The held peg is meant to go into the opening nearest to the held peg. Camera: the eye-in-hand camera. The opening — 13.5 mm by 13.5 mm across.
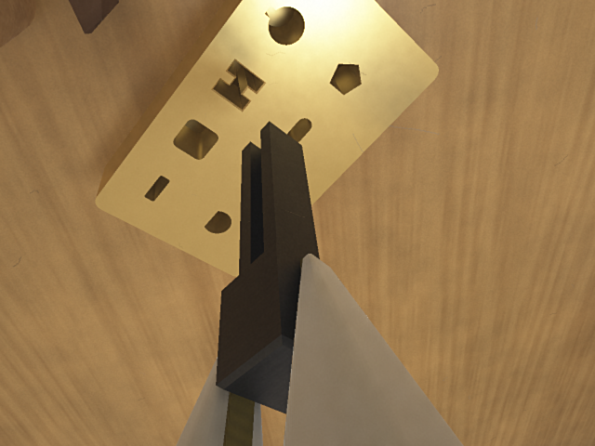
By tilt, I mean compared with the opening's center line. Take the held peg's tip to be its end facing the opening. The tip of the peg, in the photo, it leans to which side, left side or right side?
right

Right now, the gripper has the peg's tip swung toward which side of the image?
Right

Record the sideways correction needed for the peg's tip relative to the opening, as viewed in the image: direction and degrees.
Left, 6°

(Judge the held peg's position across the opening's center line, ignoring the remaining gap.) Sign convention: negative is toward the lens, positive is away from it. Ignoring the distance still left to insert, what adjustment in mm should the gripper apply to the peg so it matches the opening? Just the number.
-3.7

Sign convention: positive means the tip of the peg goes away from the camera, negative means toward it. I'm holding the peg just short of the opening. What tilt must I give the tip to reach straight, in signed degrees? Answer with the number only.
2

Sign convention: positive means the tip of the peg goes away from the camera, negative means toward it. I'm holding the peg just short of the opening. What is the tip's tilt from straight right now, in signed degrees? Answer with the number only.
-2

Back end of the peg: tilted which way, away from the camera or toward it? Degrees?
Away from the camera, 2°

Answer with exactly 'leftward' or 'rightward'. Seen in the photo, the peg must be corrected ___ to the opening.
leftward
